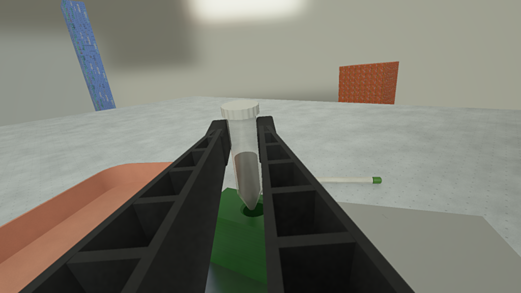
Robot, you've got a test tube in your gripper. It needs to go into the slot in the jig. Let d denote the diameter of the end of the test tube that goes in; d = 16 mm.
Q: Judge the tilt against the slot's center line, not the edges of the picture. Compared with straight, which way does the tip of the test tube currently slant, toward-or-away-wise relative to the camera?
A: Away from the camera
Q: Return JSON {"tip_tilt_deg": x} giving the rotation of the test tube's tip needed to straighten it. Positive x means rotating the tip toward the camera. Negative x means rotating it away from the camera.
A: {"tip_tilt_deg": 6.7}
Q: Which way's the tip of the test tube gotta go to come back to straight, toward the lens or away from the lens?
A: Toward
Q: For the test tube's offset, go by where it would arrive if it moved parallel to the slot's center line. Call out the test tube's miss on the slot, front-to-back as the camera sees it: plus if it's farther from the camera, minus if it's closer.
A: -4.1 mm
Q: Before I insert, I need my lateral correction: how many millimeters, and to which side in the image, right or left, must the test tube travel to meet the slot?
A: 2.0 mm, right
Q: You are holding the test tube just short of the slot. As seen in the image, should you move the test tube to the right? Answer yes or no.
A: Yes
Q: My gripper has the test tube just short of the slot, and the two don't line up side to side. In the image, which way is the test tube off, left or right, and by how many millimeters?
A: Left, 2.0 mm
